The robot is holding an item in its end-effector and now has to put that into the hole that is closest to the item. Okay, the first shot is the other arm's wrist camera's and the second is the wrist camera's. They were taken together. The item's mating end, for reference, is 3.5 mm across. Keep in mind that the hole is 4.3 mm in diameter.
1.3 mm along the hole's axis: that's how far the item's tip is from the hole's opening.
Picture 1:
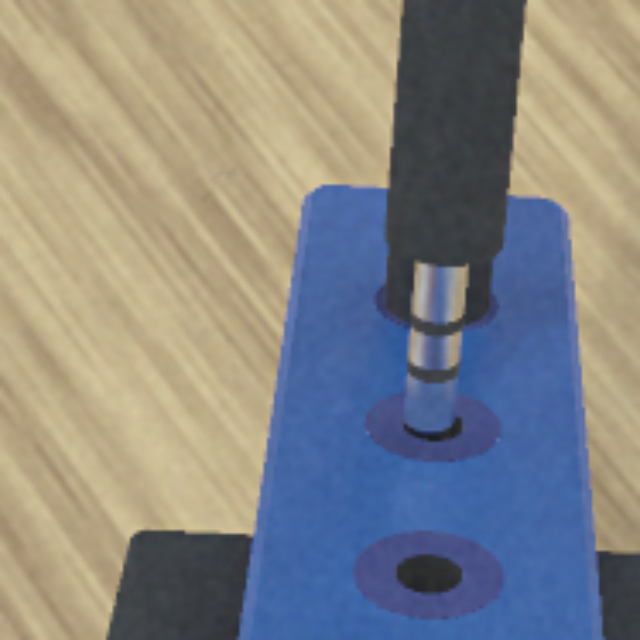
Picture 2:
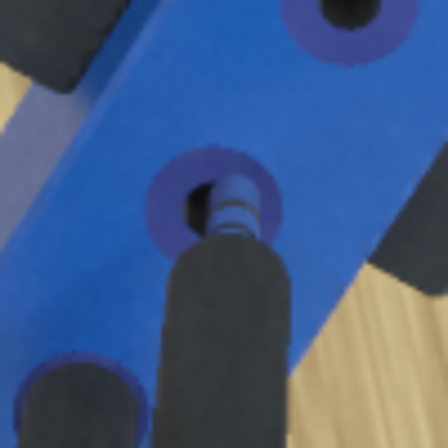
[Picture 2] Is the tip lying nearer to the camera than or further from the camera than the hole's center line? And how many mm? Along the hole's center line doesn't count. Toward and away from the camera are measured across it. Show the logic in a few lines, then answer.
Picture 2: tip at (234, 195), hole at (213, 210)
Picture 1: tip at (428, 425), hole at (433, 425)
Let g be the gap along the axis, d the offset away from picture 2's camera, and s the offset to the right in picture 2
s ≈ 1.4 mm
In picture 2 it looks -1.0 mm out along the axis: 0.43 g + 0.9 d - 0.01 s = -1.0
In picture 1 it looks 0.0 mm out along the axis: 0.86 g + 0.44 d - 0.25 s = 0.0
Solving: g = 1.3 mm, d = -1.7 mm
Answer: 1.7 mm nearer

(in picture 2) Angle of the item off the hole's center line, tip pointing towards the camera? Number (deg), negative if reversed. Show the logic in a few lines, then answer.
Tip at (234, 195)
30 mm back along its center line: (220, 414)
If it were straight, that would be at (220, 414)
The difference has a component of 0.0 px nearer to the camera
At about 15.38 px/mm, that's 0.0 / 15.38 = 0.0 mm
Its tail end leans asin(0.0 / 30) = 0° that way
Answer: 0

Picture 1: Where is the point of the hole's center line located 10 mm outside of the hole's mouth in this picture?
(444, 295)

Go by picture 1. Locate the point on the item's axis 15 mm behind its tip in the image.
(445, 225)

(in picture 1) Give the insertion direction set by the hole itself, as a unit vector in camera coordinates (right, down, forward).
[-0.10, 0.95, 0.29]

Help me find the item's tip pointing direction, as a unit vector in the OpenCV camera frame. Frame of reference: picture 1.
[-0.10, 0.95, 0.29]

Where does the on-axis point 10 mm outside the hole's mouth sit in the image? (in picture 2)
(208, 276)

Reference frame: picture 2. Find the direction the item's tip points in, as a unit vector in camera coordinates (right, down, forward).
[-0.07, -0.24, 0.97]

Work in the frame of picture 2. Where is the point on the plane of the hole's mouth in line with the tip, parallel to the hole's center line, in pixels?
(235, 187)

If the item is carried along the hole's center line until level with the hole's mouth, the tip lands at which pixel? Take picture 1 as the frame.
(426, 441)
